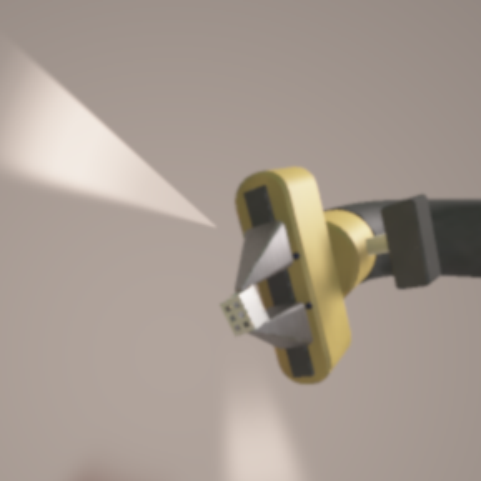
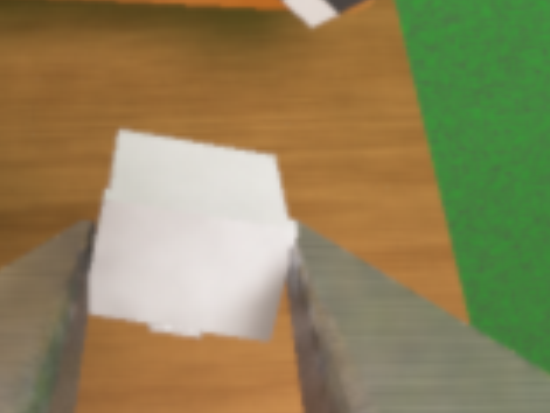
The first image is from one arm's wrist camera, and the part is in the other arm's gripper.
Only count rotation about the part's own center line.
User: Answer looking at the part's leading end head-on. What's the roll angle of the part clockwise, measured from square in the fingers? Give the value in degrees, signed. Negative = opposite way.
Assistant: -11
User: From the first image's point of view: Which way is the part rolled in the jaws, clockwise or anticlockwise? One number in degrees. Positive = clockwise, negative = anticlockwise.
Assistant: -11
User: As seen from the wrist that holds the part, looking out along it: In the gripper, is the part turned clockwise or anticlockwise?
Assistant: clockwise
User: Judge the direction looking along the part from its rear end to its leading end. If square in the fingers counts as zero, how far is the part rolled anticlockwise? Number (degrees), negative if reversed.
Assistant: -11
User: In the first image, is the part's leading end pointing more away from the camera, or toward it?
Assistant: toward
